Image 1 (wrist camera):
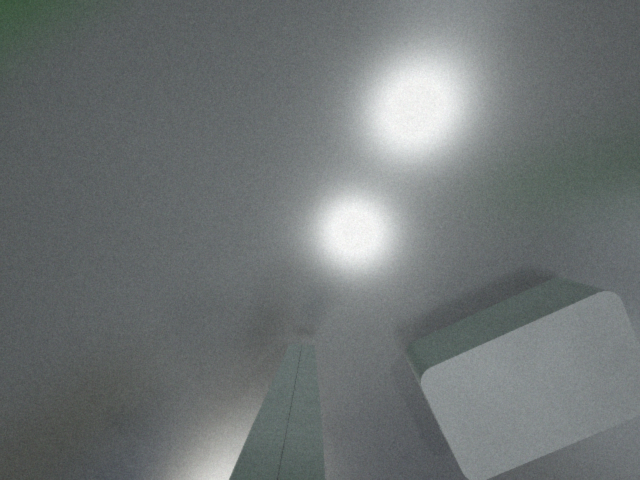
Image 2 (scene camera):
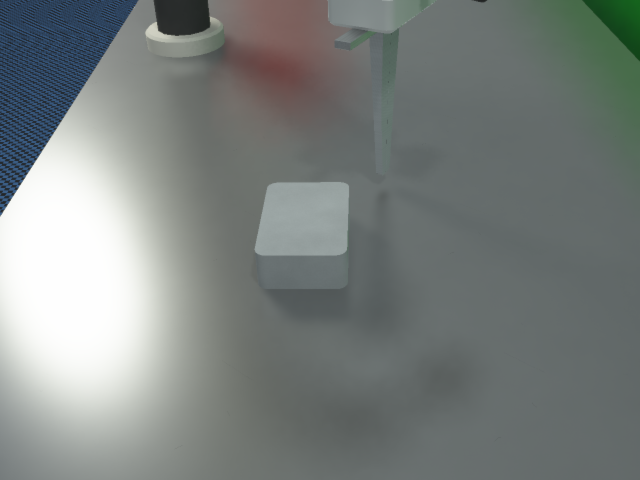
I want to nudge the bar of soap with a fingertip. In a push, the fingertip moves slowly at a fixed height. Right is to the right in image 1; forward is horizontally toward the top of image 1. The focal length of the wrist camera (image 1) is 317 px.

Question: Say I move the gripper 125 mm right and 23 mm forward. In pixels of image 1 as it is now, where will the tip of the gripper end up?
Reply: (561, 304)

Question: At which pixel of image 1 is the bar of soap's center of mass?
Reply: (520, 373)

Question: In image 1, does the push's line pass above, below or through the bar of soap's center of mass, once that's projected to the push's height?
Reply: Above it

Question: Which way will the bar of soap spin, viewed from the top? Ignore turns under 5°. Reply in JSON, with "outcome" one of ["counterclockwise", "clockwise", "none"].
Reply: {"outcome": "clockwise"}

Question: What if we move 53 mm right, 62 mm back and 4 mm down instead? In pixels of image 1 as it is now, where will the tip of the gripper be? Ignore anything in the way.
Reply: (403, 458)
